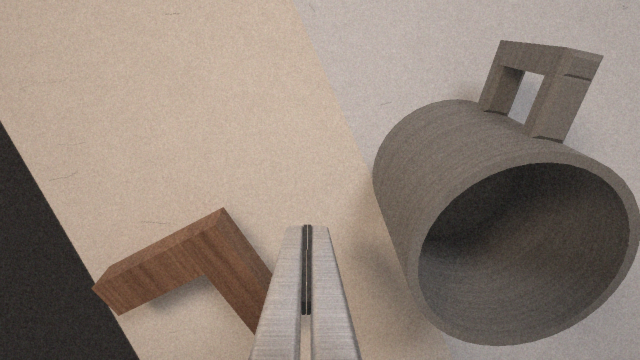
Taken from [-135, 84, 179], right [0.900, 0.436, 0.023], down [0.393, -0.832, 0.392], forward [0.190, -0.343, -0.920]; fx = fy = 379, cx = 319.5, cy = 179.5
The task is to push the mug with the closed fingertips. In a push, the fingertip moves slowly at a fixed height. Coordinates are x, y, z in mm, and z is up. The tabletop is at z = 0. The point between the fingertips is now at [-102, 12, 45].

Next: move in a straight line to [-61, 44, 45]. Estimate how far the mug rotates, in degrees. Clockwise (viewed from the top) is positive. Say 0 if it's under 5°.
0
